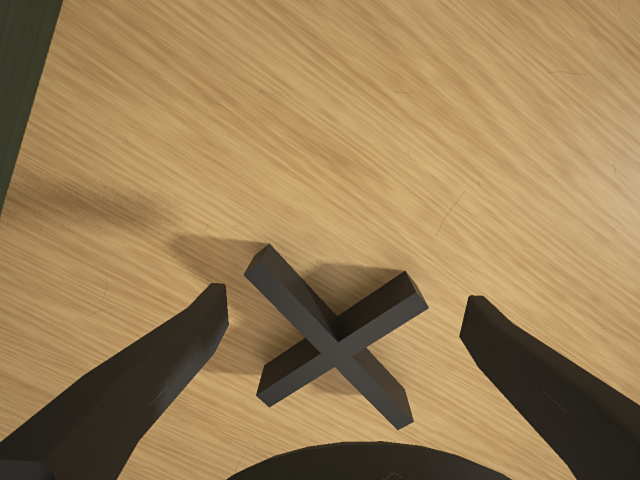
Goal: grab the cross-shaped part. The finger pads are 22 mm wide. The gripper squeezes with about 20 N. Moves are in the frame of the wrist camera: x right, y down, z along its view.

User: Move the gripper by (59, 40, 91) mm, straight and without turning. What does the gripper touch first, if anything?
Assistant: The cross-shaped part

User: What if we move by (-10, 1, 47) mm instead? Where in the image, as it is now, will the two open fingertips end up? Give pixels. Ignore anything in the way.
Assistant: (234, 289) and (409, 298)

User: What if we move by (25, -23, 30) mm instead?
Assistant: (290, 251) and (483, 259)
